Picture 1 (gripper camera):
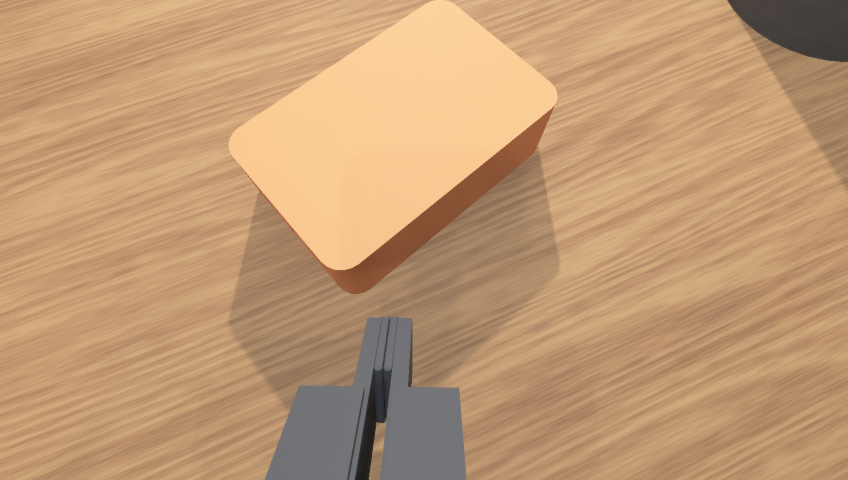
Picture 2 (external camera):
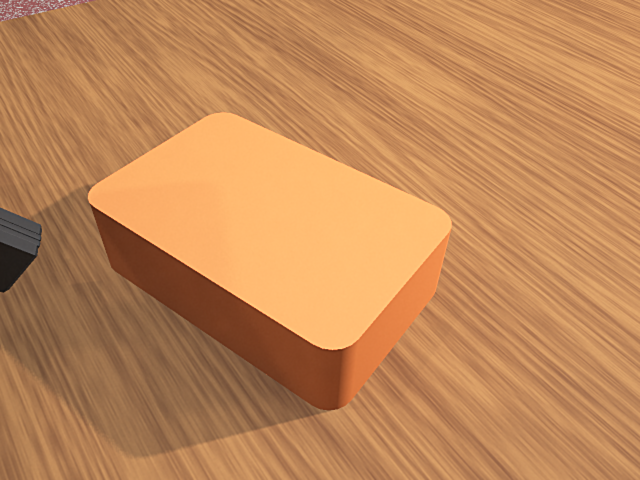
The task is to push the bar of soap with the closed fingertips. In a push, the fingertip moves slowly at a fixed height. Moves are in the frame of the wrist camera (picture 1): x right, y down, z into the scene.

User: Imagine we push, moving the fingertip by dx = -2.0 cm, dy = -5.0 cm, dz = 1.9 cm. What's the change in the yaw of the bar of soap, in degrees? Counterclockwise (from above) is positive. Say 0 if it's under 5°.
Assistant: -27

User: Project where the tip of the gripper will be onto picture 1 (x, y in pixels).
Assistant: (332, 173)

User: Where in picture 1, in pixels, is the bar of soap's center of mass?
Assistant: (399, 142)

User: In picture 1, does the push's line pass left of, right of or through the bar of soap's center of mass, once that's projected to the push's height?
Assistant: Left of it

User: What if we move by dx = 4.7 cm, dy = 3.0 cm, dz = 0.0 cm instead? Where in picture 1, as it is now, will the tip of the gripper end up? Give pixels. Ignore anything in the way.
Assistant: (557, 448)
